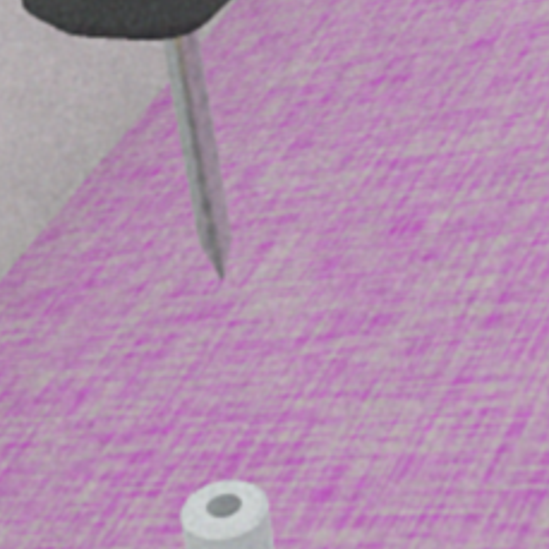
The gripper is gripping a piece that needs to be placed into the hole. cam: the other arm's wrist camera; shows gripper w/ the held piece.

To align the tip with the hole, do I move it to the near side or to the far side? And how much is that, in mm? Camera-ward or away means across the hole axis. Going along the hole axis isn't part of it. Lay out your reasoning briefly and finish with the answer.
Tip at (222, 277), hole at (224, 505)
Gap along the axis ≈ 18.2 mm
Pushed straight in, it lands at (249, 470)
Its miss has a component of 29.4 px to the far side
Scale that way ≈ 8.56 px/mm
Offset = 29.4 / 8.56 = 3.4 mm
So: 3.4 mm to the near side

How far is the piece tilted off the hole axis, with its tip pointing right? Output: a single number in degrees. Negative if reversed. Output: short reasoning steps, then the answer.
Tip at (222, 277)
10 mm back along its center line: (202, 164)
If it were straight, that would be at (205, 159)
The difference has a component of 3.6 px left
At about 14.81 px/mm, that's 3.6 / 14.81 = 0.2 mm
Its back end leans asin(0.2 / 10) = 1° that way, so its tip points right
So: 1

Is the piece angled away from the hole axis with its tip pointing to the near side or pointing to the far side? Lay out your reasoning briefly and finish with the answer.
Tip at (222, 277)
10 mm back along its center line: (202, 164)
If it were straight, that would be at (205, 159)
The difference has a component of 4.1 px to the near side
At about 7.11 px/mm, that's 4.1 / 7.11 = 0.6 mm
Its back end leans asin(0.6 / 10) = 3° that way, so its tip points to the far side
So: far side

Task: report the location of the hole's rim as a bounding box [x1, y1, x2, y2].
[206, 493, 242, 517]

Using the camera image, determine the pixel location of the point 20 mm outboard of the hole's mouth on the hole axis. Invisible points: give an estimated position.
(190, 288)

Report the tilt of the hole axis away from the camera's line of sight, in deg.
49

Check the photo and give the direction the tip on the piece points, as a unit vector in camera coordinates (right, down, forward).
[0.01, 0.84, 0.54]

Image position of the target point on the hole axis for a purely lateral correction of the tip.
(194, 309)
